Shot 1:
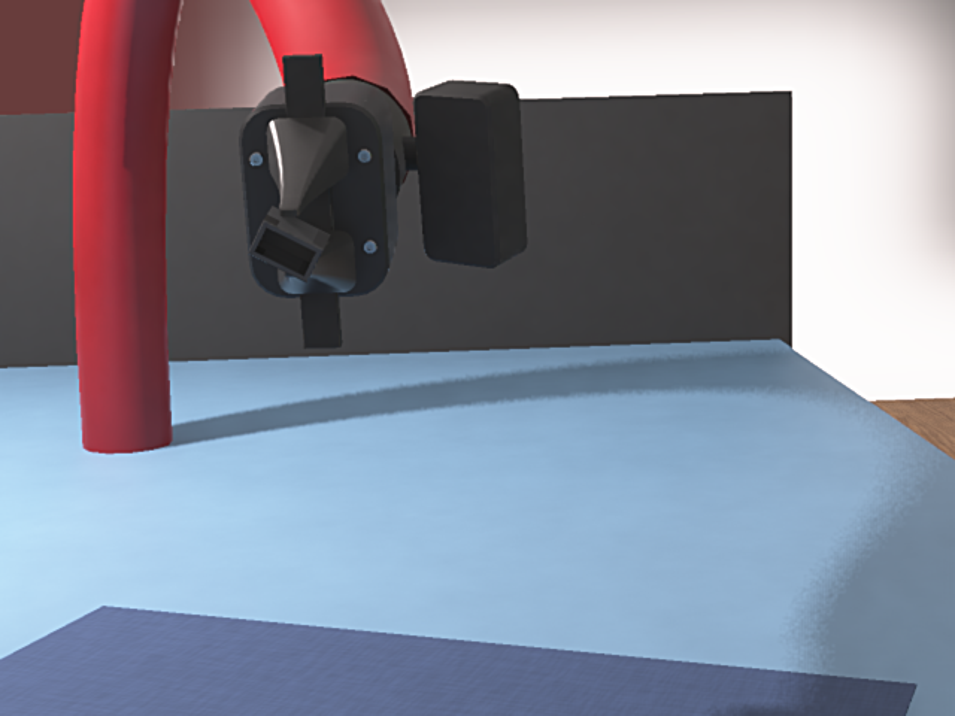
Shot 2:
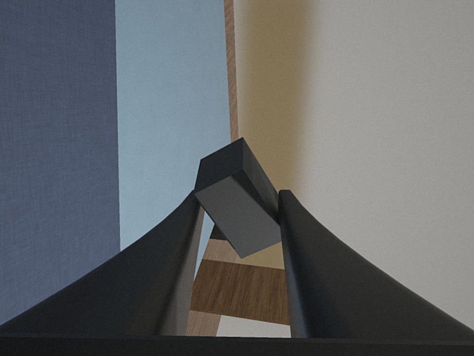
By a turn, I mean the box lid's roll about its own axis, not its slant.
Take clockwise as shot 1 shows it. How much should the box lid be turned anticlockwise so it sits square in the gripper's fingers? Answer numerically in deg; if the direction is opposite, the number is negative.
29

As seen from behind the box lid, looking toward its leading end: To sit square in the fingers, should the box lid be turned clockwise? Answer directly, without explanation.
Yes

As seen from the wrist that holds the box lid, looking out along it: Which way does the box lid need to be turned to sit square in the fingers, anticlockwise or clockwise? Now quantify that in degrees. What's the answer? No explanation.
29° clockwise

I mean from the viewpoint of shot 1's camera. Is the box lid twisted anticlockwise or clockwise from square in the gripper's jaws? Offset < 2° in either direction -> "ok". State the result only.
Clockwise
